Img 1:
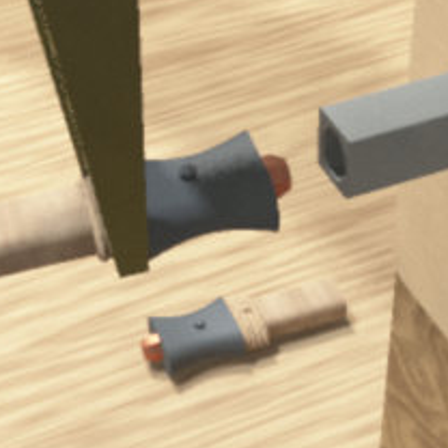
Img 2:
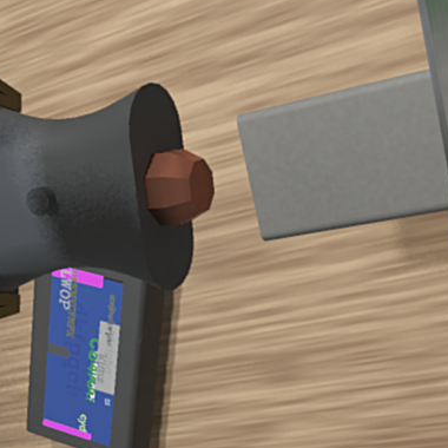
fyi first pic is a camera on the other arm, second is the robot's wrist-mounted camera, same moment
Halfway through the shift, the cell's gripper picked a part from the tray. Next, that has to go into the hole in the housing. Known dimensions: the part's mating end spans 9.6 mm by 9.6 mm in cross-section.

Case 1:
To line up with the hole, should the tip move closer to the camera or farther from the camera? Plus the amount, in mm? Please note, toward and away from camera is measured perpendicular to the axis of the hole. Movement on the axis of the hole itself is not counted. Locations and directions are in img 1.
closer, 1 mm
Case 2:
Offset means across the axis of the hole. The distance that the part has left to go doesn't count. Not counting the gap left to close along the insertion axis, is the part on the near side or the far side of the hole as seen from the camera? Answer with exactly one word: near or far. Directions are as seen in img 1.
far
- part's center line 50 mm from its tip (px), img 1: (60, 225)
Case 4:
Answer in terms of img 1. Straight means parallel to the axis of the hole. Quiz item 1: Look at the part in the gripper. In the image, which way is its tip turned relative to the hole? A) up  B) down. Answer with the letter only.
B
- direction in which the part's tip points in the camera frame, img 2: [0.87, 0.00, -0.49]
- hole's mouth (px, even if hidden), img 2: (272, 171)
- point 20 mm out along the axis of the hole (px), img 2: (136, 199)
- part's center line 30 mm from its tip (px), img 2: (20, 197)
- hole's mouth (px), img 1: (333, 153)
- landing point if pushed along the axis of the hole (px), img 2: (278, 169)
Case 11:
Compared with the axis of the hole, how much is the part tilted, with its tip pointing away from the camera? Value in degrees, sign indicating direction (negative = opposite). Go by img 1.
-7
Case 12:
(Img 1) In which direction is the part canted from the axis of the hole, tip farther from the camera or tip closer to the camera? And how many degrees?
closer, 7 degrees
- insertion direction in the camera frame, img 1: [0.93, -0.30, 0.21]
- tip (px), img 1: (287, 174)
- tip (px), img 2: (202, 185)
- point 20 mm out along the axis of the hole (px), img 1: (248, 178)
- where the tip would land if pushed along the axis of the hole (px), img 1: (332, 161)
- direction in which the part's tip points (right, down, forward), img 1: [0.97, -0.24, 0.11]
